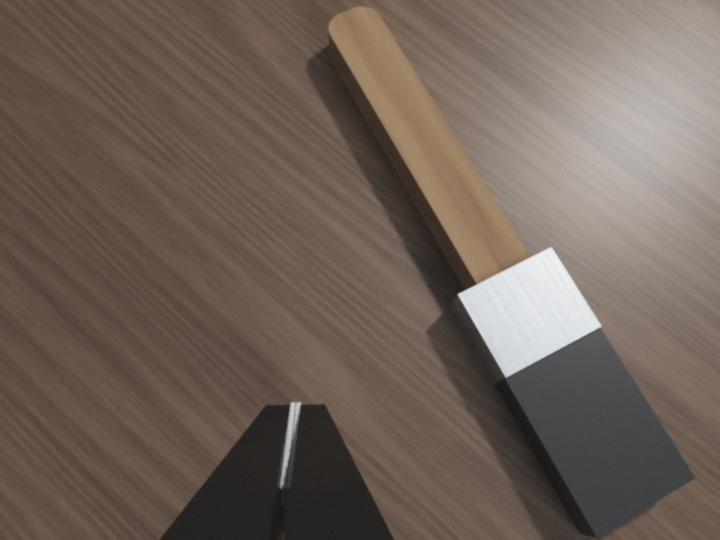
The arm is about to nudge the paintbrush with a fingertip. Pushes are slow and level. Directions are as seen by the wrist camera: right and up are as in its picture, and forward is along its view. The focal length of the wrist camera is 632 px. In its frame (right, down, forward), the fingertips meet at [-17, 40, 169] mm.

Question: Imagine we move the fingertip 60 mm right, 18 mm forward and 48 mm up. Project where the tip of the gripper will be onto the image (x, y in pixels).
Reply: [506, 245]

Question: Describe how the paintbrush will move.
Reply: It slides along with almost no turn.
